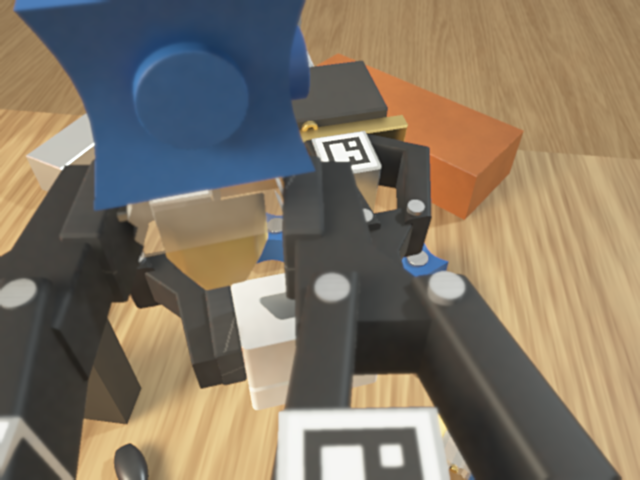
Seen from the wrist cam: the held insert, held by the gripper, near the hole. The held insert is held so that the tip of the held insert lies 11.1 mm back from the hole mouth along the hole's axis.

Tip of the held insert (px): [224, 279]
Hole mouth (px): [307, 300]
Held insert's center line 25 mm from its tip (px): [206, 184]
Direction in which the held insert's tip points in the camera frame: [0.00, 0.70, 0.71]
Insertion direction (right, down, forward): [0.00, 0.70, 0.71]
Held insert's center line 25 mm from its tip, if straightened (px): [206, 184]
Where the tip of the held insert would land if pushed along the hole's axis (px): [231, 311]
